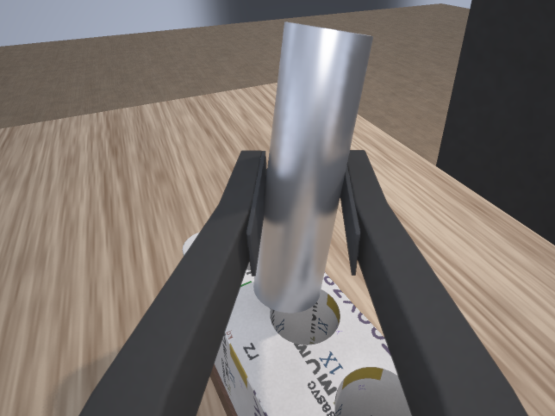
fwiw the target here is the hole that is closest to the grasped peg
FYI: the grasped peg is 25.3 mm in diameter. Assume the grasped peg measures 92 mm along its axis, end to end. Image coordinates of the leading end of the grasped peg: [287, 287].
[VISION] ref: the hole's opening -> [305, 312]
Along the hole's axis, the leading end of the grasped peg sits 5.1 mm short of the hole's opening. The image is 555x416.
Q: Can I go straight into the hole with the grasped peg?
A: Not yet. Tilt the grasped peg's back end 5 degrees left and 8 degrees to the near side, pivoting on its tip. Move the grasped peg 7.3 mm right and 6.8 mm to the near side. Then guide it straight in.
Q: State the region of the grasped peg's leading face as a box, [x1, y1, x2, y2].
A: [253, 266, 320, 312]
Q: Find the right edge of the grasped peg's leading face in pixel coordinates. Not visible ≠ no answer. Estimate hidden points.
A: [320, 292]
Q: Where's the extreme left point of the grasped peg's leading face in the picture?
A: [253, 283]
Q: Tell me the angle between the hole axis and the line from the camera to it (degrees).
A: 38 degrees
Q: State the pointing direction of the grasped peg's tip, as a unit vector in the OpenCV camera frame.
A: [-0.15, 0.91, 0.38]
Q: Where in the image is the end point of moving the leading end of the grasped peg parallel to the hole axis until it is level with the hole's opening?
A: [286, 297]
